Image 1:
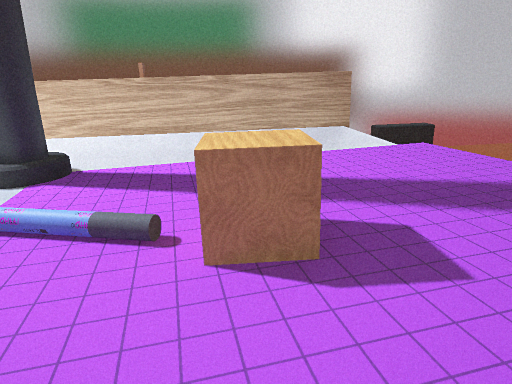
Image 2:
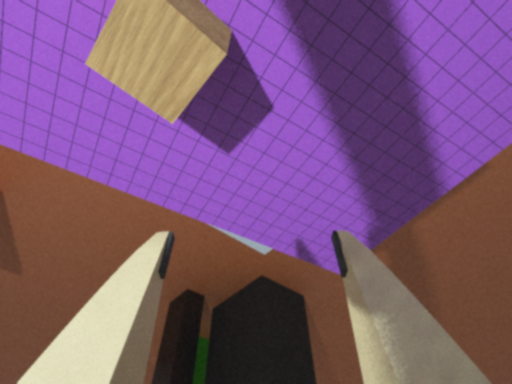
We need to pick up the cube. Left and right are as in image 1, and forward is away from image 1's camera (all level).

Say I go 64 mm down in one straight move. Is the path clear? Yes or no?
Yes
